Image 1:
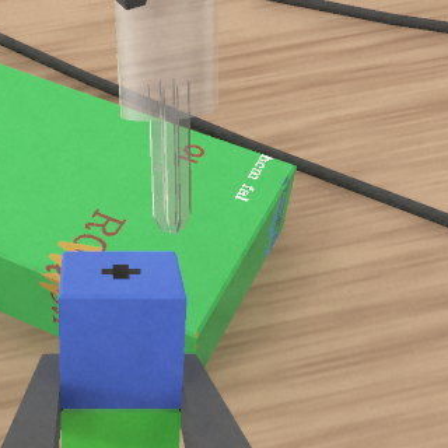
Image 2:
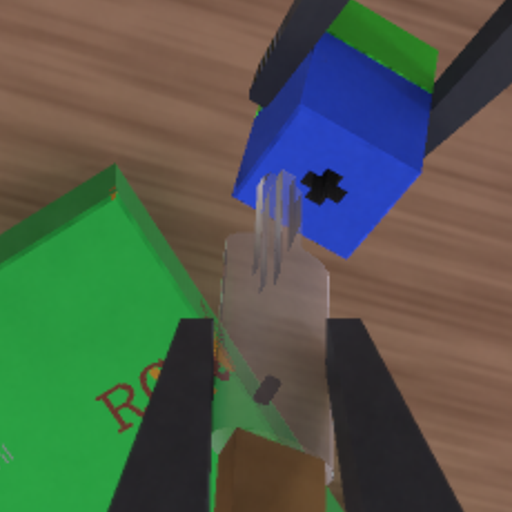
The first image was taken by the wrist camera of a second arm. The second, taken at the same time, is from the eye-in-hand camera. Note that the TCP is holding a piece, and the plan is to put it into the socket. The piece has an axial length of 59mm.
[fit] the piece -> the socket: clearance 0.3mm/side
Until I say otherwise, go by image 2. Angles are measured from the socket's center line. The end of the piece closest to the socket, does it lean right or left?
It leans left.
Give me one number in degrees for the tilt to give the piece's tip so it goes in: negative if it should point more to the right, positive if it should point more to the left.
-7°
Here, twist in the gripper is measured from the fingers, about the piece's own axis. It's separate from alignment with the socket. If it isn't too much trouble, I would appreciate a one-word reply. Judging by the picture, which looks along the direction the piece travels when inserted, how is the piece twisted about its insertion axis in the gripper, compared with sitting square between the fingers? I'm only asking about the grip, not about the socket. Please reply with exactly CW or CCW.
CW
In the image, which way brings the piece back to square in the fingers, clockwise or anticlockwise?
anticlockwise
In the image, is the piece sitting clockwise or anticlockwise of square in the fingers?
clockwise
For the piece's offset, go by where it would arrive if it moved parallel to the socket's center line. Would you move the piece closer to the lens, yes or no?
No
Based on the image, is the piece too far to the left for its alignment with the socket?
Yes
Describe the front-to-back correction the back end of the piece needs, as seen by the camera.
Leaning away from the camera
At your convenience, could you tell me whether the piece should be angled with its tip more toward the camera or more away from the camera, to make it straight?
Toward
